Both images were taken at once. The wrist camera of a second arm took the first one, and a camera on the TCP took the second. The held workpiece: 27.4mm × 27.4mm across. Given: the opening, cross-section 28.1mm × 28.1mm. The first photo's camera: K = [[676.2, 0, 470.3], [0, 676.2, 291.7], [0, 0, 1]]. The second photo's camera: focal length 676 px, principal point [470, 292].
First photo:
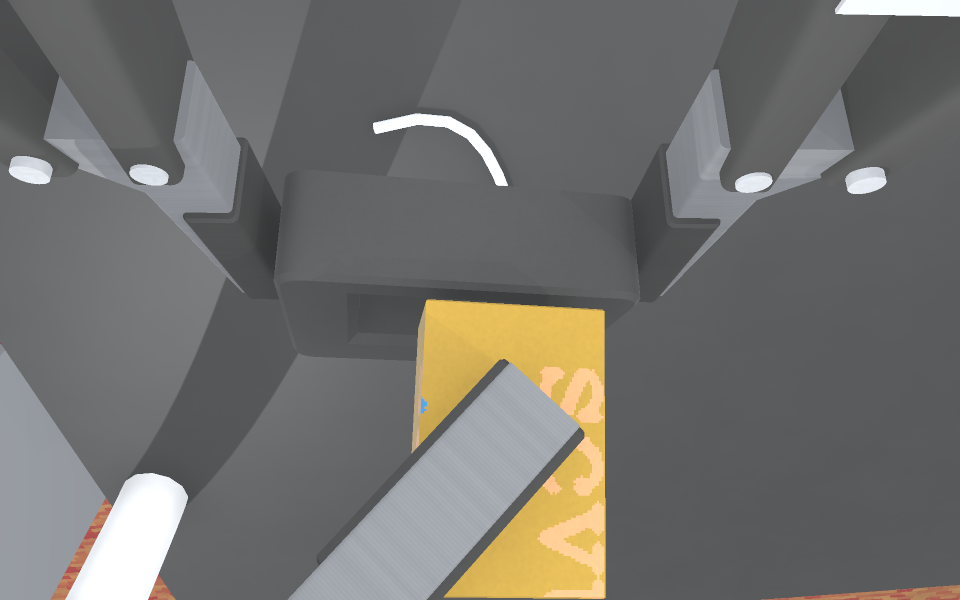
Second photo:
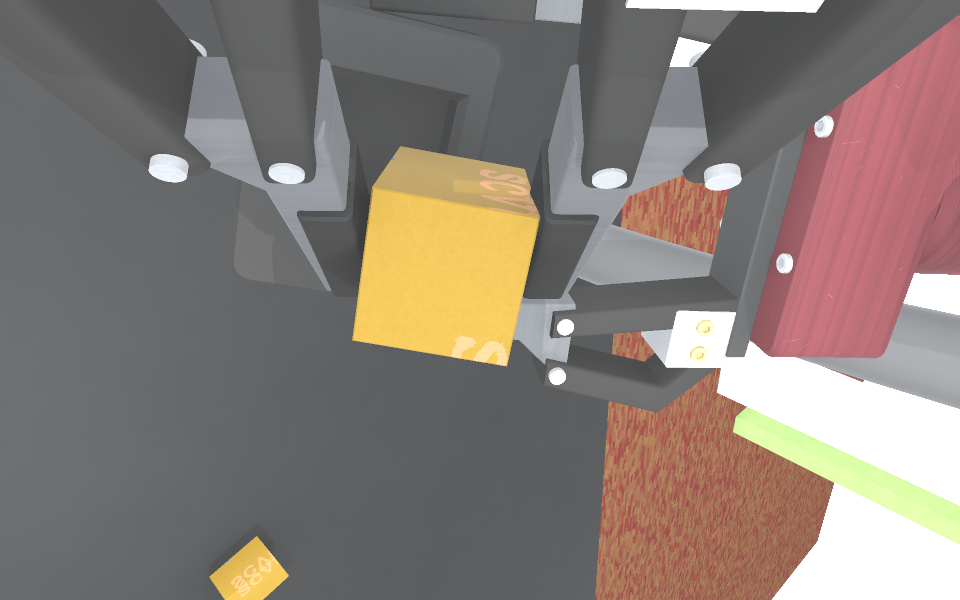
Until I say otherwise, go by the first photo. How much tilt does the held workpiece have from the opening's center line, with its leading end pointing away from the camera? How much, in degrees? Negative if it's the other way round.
-8
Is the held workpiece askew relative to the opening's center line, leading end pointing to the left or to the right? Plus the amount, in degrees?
Right, 2°
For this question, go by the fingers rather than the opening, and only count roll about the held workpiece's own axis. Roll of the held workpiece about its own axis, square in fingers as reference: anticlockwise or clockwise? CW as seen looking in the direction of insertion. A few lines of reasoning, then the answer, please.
Across its leading end, its midline runs from [421, 314] to [579, 323]
Square in the fingers, that would run from [422, 316] to [582, 321]
So it's rolled about 9° clockwise
Answer: Clockwise
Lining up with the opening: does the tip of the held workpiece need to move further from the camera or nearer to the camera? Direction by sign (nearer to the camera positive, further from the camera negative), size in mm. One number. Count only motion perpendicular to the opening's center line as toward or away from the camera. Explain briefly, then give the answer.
Leading end at [501, 318], opening at [431, 325]
Gap along the axis ≈ 3.7 mm
Pushed straight in, it lands at [501, 298]
Its miss has a component of 26.8 px nearer to the camera
Scale that way ≈ 1.7 px/mm
Offset = 26.8 / 1.7 = 15.8 mm
Answer: -15.8
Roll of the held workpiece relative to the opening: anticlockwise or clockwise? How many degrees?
Anticlockwise, 3°
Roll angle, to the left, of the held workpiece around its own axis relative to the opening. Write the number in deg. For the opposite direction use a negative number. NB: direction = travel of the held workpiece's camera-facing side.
3
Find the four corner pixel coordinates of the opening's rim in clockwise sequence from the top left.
[358, 297], [518, 306], [488, 347], [357, 341]
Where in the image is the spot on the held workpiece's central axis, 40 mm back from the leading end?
[495, 567]
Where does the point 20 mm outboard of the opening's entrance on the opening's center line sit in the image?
[428, 429]
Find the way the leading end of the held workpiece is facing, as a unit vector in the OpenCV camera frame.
[0.04, -0.98, 0.21]
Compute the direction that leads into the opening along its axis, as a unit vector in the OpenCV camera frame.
[0.00, -0.94, 0.34]
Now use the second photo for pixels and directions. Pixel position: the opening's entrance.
[382, 153]
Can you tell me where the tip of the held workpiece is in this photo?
[452, 217]
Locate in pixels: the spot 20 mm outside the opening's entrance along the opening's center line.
[382, 175]
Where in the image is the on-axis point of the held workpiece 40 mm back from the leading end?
[443, 278]
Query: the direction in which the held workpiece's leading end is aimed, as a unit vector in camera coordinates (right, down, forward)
[0.01, -0.36, 0.93]
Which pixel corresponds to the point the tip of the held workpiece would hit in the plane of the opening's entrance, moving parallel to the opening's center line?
[450, 212]
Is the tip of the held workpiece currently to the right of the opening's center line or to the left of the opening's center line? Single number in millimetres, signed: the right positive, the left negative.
14.8
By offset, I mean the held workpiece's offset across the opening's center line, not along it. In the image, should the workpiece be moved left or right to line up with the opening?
Left
